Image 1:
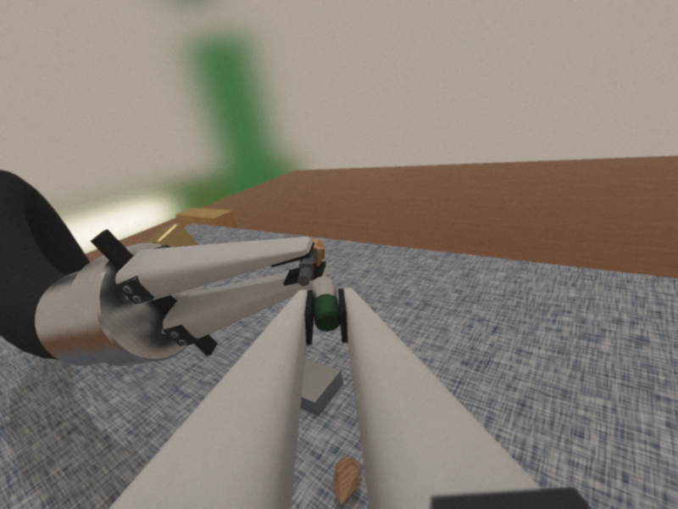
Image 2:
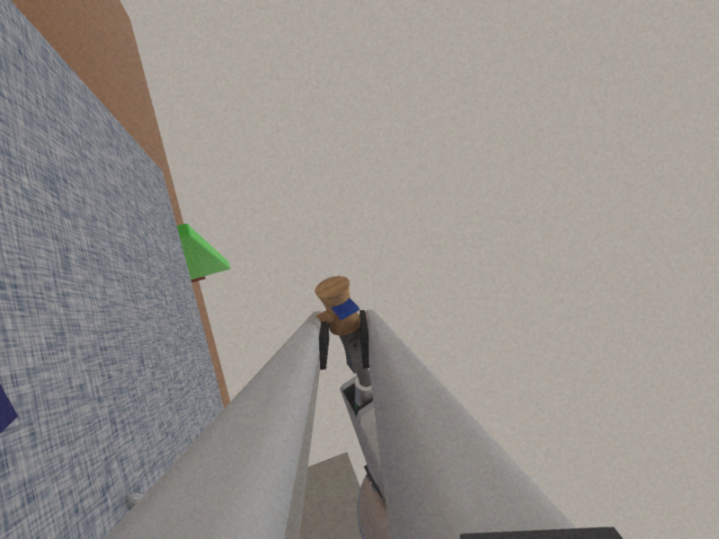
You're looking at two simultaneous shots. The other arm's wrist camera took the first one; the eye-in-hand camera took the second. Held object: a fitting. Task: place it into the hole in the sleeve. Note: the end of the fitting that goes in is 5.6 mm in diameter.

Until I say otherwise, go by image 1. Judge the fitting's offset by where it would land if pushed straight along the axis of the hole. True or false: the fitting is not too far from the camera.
False
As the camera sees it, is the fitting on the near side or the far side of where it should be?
the far side
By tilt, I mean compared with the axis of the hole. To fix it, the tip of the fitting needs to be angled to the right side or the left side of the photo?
It needs to be angled to the right side.
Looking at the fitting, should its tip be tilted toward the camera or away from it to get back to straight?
away
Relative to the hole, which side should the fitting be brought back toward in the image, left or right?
Right
